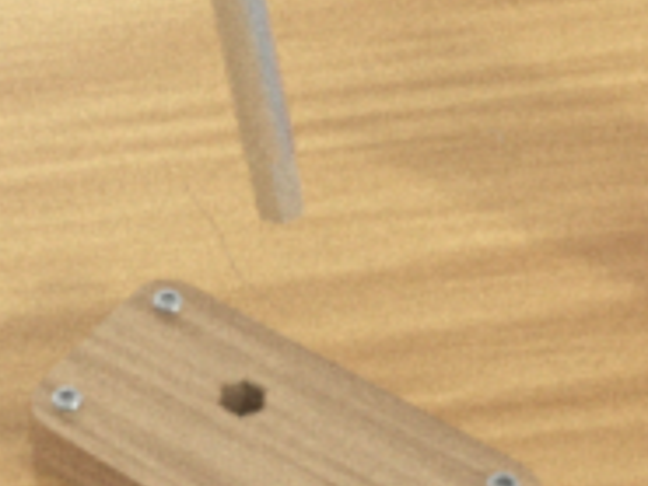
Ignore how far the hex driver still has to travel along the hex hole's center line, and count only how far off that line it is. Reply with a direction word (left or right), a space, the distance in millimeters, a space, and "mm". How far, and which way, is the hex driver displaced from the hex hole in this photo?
right 3 mm
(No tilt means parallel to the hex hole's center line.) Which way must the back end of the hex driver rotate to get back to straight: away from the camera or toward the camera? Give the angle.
Toward the camera, 10.3°
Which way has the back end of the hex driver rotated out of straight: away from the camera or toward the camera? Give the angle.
Away from the camera, 10.3°
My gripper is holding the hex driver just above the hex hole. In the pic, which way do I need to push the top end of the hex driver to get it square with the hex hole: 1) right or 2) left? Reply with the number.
1
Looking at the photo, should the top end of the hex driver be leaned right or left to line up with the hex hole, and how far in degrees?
Right, 14.4°
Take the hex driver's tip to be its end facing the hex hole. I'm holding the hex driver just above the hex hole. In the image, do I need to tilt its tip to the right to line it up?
No
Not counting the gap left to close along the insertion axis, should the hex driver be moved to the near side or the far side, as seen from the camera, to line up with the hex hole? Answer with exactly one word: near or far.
far
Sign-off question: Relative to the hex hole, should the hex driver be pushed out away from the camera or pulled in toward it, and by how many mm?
Out away from the camera, 1 mm
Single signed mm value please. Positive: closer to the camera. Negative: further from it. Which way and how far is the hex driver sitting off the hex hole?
1
